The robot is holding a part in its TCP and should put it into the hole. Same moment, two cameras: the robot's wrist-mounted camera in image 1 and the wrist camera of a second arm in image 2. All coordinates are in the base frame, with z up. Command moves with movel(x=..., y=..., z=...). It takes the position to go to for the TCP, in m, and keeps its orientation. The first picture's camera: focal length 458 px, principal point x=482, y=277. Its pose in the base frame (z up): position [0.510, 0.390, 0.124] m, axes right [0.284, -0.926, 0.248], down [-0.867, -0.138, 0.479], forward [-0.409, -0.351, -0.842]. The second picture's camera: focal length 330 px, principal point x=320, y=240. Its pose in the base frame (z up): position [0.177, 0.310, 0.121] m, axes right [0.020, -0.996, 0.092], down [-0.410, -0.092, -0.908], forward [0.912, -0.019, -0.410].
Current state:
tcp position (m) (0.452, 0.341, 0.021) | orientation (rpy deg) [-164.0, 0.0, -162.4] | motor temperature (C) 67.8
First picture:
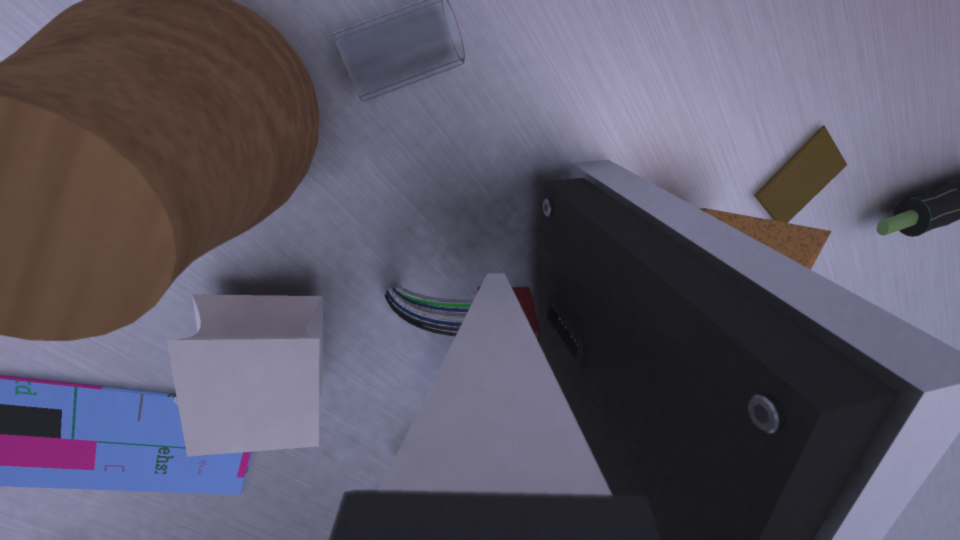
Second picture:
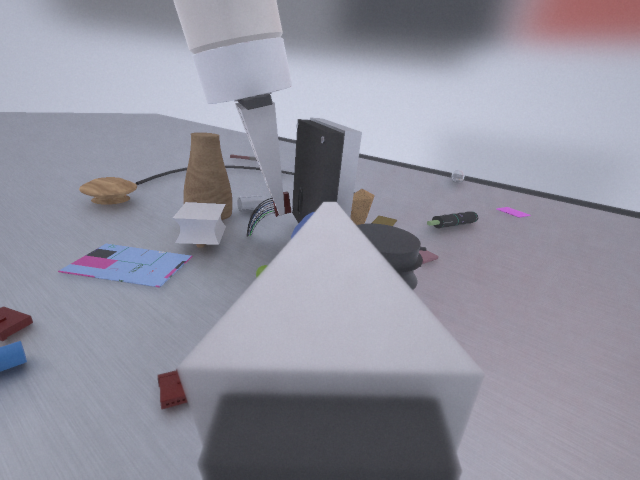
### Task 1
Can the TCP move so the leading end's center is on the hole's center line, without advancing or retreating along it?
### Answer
movel(x=0.448, y=0.340, z=0.024)
